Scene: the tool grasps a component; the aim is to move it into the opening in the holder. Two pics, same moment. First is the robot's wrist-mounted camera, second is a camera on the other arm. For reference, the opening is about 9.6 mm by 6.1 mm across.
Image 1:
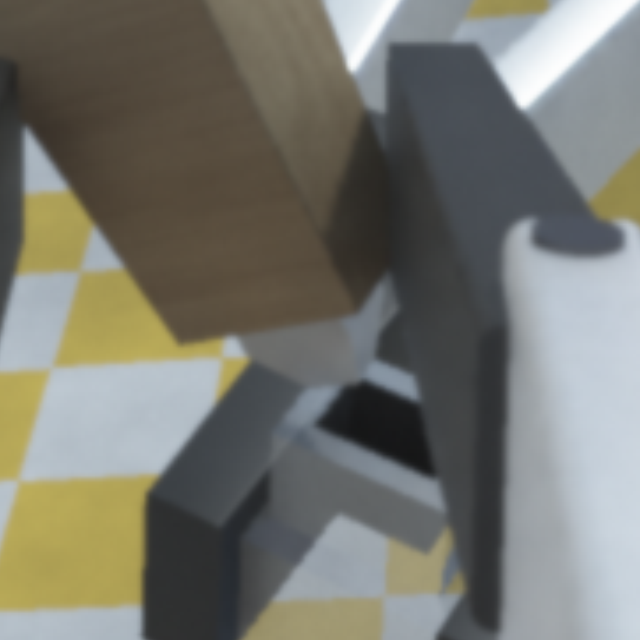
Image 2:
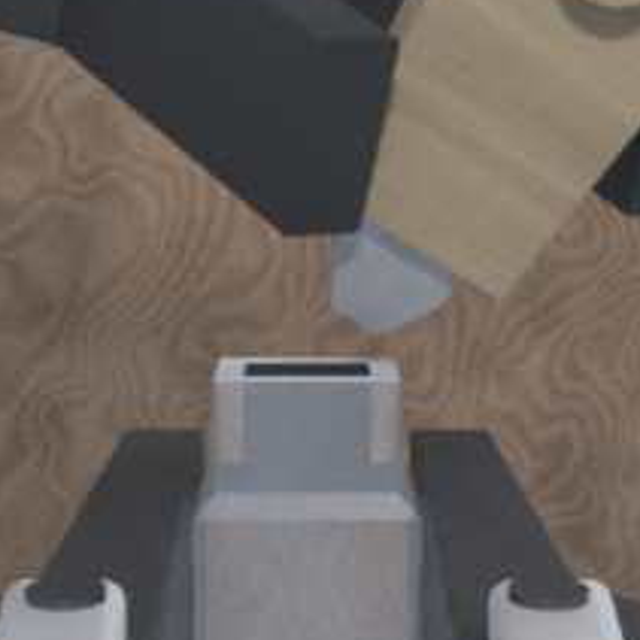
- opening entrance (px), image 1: [392, 425]
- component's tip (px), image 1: [343, 374]
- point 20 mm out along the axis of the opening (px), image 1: [406, 204]
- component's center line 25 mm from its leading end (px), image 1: [179, 72]
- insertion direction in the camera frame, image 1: [0.00, 0.87, 0.49]
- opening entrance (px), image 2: [307, 369]
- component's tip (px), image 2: [353, 318]
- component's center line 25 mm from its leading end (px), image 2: [531, 40]
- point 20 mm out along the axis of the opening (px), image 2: [307, 105]
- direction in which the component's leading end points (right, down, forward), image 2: [-0.54, 0.84, 0.07]
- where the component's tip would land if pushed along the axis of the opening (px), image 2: [353, 367]
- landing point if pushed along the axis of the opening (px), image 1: [341, 414]
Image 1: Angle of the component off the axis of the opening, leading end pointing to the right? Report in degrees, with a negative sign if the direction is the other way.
+29
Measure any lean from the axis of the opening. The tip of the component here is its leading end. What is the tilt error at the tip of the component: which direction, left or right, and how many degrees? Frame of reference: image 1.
Right, 29°
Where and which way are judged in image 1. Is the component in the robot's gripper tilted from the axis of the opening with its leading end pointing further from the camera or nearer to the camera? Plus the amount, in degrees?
nearer, 15 degrees
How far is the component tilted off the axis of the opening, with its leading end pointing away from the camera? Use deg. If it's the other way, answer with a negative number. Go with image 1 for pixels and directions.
-15
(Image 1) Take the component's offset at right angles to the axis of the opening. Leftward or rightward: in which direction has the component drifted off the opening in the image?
Leftward
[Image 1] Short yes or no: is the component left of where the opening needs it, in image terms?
Yes
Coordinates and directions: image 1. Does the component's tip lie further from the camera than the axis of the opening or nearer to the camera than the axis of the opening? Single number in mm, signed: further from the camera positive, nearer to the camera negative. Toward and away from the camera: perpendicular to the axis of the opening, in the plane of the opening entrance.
+1
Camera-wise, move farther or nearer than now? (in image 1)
Nearer
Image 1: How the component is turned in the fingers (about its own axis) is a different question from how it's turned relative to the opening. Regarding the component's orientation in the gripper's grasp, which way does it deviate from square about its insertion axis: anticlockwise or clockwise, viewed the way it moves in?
Clockwise
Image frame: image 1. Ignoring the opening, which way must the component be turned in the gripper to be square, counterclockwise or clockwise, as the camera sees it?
It must be turned counterclockwise in the gripper.
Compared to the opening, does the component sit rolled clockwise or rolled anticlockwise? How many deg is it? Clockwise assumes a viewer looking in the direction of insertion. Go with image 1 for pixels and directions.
anticlockwise, 5 degrees
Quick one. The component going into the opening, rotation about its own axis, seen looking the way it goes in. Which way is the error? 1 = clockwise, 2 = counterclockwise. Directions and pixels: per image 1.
2
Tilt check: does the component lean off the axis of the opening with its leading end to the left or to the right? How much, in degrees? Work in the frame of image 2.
left, 32 degrees
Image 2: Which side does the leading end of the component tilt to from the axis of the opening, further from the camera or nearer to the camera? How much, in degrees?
nearer, 1 degree
